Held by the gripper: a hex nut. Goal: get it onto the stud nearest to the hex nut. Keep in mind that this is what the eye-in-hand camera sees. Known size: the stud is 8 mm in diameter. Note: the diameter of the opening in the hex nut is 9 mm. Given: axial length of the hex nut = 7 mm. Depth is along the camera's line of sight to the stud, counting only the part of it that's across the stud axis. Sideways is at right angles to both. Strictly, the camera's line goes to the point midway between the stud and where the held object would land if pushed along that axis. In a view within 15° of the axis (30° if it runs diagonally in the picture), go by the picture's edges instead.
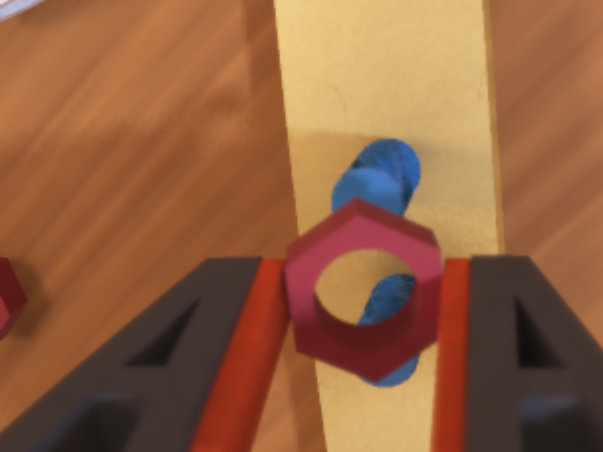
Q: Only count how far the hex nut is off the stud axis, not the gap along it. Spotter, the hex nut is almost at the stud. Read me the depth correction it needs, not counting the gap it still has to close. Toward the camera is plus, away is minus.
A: +1 mm

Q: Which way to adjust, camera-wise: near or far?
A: Near.

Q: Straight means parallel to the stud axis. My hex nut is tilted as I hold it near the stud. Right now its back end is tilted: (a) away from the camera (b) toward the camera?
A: b

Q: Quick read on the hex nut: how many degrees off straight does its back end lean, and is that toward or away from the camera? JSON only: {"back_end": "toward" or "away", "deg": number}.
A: {"back_end": "toward", "deg": 6}

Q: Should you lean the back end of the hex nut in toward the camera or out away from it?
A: away

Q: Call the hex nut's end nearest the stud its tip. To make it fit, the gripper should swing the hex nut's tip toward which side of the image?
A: Right

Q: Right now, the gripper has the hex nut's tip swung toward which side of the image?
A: Left

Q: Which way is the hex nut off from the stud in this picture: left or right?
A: right

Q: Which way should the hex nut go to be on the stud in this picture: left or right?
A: left

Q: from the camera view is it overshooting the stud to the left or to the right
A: to the right
